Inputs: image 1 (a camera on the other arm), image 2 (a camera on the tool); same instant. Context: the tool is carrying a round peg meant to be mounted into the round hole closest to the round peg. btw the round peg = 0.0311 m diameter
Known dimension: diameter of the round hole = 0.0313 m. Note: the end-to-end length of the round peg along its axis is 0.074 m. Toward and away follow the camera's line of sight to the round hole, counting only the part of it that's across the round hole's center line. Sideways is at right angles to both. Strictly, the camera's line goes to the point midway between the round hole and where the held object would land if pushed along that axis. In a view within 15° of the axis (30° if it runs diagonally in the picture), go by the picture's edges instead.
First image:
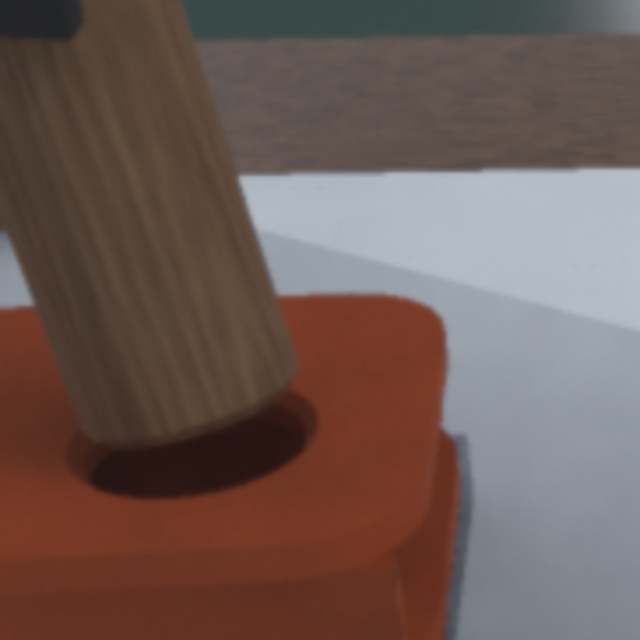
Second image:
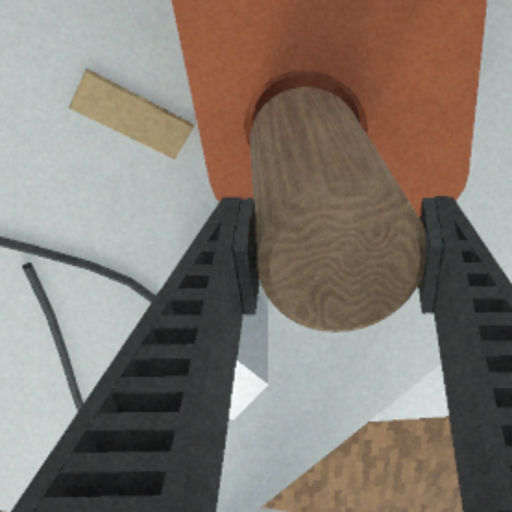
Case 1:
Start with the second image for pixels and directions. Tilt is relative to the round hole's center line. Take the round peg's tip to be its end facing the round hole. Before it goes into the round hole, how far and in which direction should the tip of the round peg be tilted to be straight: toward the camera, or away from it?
12.2° toward the camera
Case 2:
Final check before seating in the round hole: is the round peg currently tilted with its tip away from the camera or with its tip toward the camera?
It is tilted with its tip 12.2° away from the camera.
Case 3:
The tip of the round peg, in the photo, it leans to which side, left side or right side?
left
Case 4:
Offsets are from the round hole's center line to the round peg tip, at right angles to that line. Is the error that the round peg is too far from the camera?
Yes
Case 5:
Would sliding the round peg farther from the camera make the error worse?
Yes
